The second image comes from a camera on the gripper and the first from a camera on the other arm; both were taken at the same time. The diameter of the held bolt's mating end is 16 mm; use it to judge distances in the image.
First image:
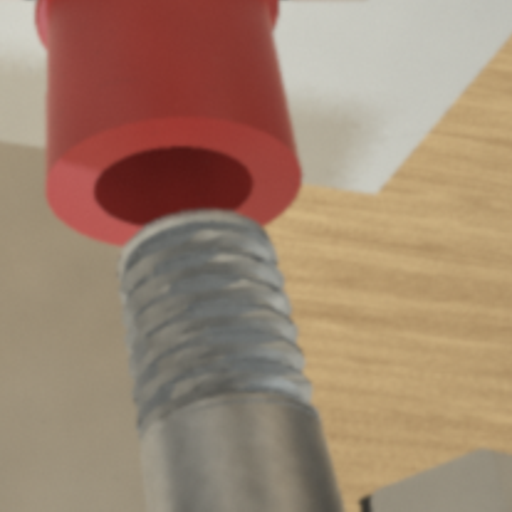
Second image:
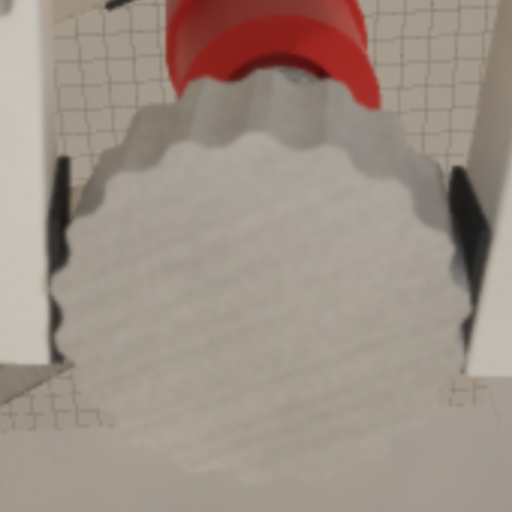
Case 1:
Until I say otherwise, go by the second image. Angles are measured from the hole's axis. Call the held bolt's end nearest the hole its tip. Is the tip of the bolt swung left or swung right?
It's swung right.

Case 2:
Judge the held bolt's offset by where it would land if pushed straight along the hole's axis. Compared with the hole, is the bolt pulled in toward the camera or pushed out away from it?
Pulled in

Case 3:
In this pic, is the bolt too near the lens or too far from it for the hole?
Too near

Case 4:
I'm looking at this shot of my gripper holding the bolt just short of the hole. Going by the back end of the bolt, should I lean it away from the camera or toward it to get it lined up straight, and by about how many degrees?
Away from the camera, 2°

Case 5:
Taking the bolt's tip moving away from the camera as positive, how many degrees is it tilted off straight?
2°
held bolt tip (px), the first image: (194, 253)
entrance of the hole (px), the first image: (173, 189)
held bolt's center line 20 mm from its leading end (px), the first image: (236, 467)
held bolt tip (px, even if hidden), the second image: (280, 123)
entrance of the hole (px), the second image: (278, 113)
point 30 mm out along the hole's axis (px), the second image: (299, 225)
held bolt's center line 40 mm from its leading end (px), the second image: (258, 294)
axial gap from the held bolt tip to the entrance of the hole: 6.8 mm
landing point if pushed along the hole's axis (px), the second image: (276, 102)
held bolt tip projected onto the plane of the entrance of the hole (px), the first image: (187, 191)
